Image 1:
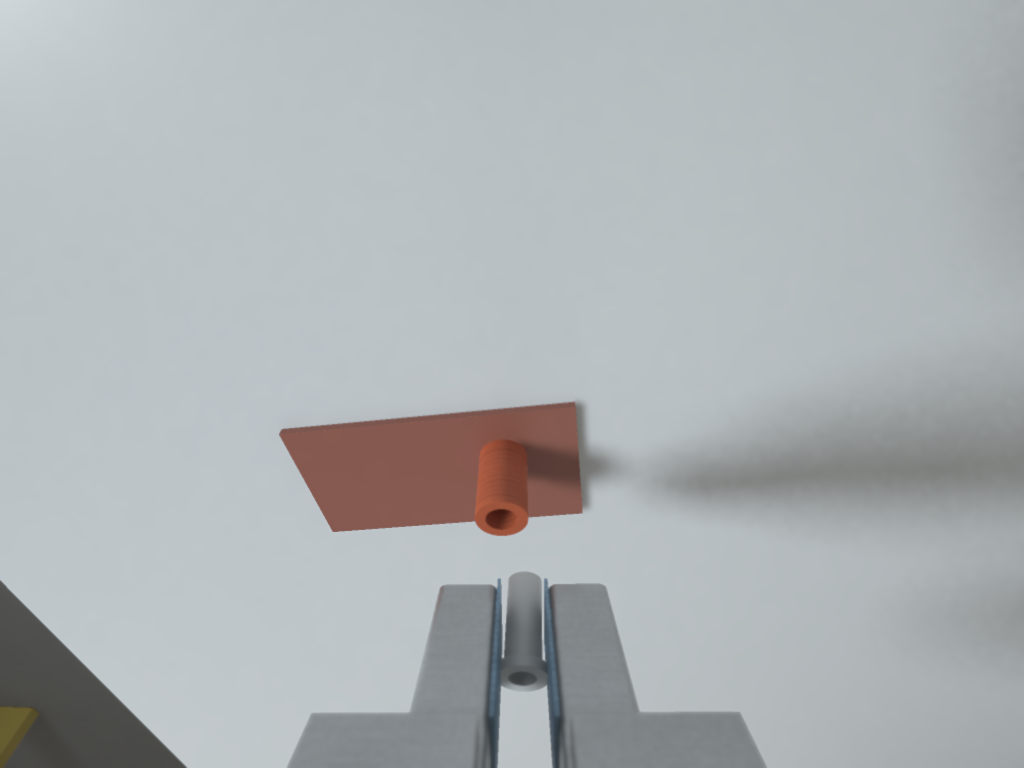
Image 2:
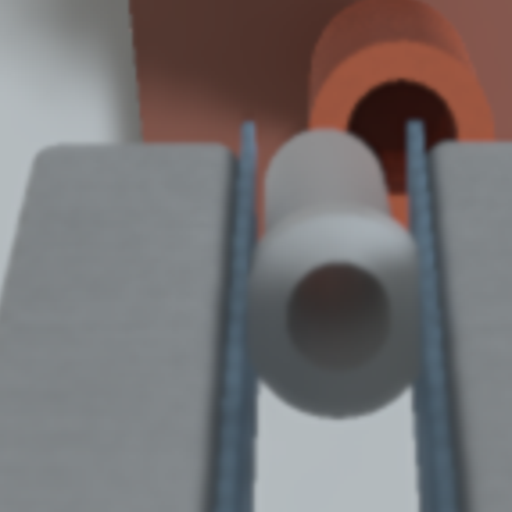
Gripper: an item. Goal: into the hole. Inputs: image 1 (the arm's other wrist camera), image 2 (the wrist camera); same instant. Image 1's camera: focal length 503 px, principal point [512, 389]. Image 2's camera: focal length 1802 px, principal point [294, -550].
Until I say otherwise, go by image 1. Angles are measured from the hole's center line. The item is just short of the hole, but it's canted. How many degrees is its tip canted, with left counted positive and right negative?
-2°
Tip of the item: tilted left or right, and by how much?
Right by 2°
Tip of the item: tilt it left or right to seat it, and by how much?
Left by 2°
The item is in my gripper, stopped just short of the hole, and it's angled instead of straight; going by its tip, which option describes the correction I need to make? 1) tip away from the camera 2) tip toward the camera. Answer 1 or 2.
2
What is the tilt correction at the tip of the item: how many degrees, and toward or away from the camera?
3° toward the camera
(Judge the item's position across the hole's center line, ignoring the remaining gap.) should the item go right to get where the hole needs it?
no
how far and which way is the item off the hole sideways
6 mm right
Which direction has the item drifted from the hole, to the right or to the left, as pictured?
It has drifted to the right.
